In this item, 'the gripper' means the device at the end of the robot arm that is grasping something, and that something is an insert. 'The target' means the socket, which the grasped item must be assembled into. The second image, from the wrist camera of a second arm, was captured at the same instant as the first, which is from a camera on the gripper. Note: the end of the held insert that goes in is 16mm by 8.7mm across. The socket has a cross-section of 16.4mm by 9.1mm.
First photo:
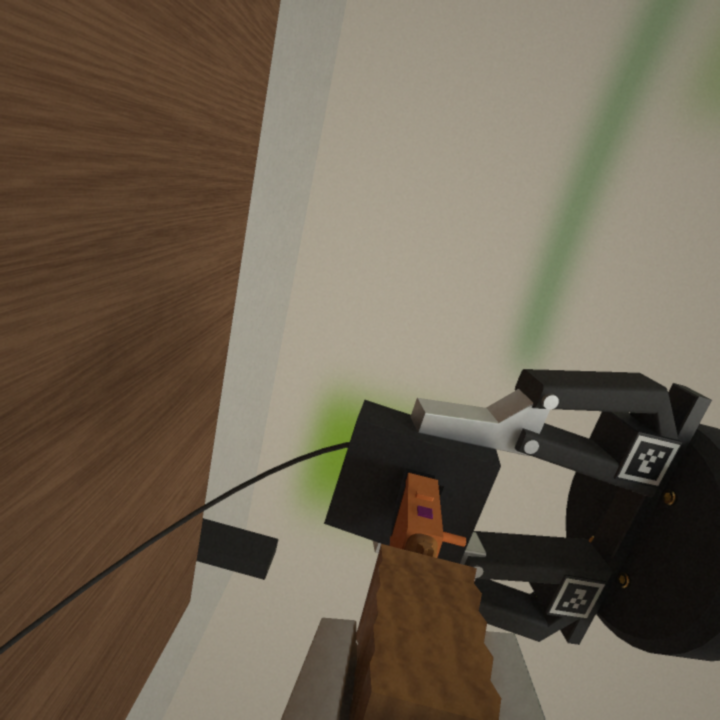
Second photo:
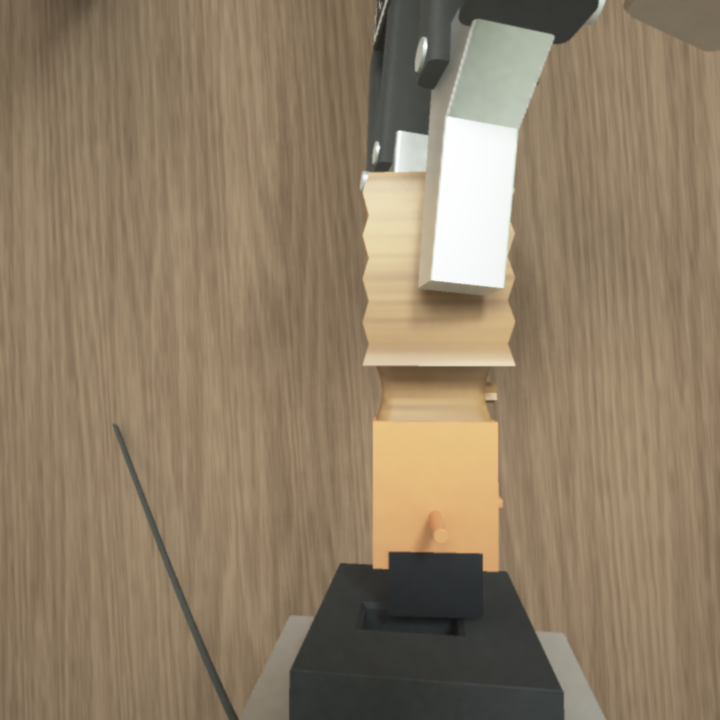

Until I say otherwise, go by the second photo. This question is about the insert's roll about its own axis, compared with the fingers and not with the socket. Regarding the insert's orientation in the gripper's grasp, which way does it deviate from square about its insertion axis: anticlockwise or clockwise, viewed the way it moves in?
Clockwise

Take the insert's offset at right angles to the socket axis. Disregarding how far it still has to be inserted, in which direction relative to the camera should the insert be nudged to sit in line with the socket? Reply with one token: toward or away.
toward

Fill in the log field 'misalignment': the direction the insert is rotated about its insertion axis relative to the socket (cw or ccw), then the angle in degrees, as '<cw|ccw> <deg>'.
ccw 4

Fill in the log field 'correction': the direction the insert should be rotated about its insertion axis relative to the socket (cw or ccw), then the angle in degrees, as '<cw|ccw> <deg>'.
cw 4
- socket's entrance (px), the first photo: (417, 506)
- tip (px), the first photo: (413, 494)
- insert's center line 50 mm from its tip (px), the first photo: (414, 630)
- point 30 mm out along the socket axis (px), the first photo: (413, 574)
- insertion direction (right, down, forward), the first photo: [0.14, -0.25, 0.96]
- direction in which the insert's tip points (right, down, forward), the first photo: [0.10, -0.27, 0.96]
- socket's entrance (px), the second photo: (410, 617)
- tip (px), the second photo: (433, 605)
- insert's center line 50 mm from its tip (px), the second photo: (432, 325)
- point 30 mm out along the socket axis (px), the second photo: (410, 443)
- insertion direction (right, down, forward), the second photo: [-0.01, 1.00, -0.07]
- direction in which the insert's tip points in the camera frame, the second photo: [0.00, 1.00, -0.02]
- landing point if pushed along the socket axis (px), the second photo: (433, 612)
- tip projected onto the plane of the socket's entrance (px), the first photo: (413, 492)

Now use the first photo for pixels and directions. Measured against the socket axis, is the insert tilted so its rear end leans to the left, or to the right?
right

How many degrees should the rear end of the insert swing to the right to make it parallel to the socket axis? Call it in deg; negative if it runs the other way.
-2
